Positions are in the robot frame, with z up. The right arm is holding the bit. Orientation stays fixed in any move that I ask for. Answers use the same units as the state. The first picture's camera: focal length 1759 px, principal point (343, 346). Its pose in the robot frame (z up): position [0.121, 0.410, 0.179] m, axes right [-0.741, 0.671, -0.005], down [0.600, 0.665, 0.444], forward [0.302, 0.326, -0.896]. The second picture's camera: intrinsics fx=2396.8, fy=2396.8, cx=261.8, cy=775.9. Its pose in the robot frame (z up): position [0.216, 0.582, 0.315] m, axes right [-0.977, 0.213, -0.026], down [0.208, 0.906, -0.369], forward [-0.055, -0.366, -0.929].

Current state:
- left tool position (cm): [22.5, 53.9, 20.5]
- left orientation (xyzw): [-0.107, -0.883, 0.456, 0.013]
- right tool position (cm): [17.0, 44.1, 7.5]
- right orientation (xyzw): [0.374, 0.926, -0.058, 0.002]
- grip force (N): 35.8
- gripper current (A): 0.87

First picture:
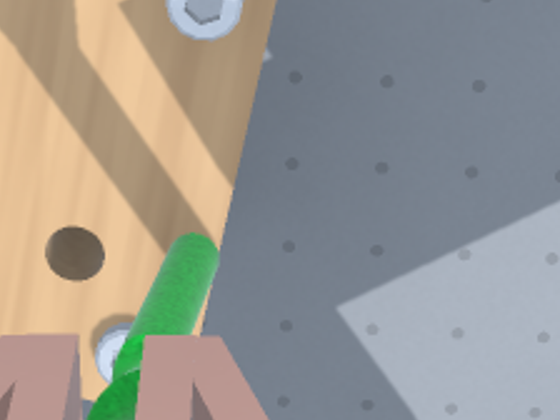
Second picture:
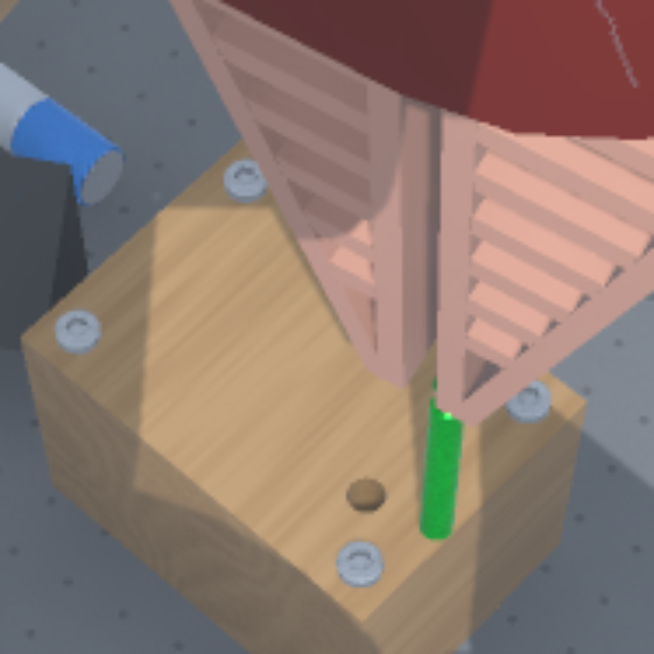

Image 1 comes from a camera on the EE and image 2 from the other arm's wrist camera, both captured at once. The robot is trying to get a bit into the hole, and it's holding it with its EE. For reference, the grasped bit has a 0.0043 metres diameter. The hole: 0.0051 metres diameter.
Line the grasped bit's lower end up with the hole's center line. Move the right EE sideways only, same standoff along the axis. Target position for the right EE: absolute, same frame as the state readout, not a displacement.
[17.8, 43.4, 7.5]
